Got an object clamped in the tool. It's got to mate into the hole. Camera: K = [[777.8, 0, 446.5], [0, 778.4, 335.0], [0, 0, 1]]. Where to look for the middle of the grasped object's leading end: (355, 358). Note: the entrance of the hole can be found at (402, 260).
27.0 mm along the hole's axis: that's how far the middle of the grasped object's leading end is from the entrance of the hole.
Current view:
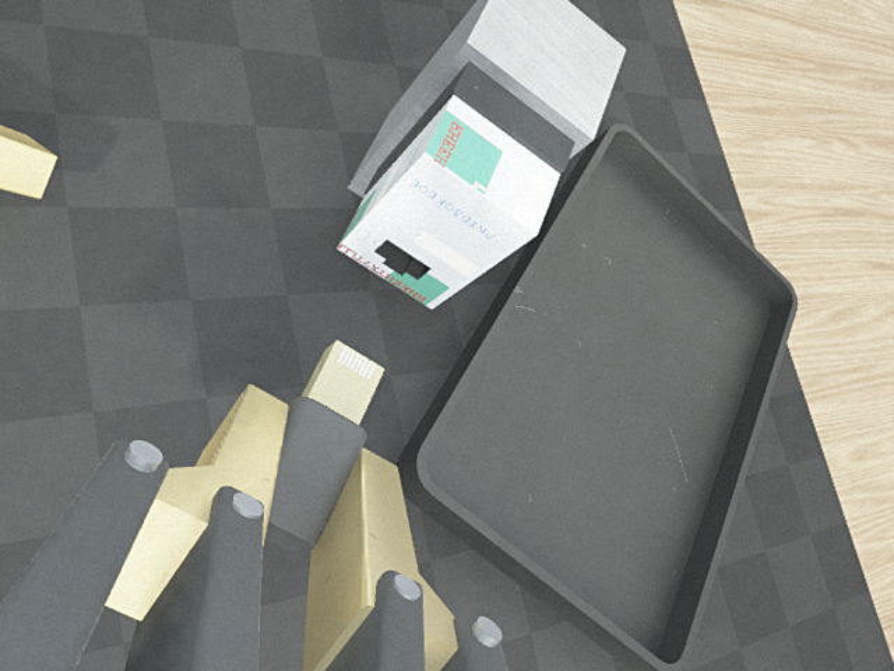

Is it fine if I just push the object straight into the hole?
Yes. It's lined up and straight, so slide it straight in.

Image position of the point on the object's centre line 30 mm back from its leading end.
(292, 488)

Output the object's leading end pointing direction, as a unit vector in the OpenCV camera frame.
[0.34, -0.80, 0.49]

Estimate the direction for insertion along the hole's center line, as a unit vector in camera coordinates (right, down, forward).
[0.34, -0.80, 0.49]

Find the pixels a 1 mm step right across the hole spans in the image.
4.5

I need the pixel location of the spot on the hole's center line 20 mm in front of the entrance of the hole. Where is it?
(368, 331)

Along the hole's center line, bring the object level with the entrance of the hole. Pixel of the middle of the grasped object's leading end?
(402, 260)

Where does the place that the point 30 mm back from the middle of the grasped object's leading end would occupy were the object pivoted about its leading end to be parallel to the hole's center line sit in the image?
(292, 488)
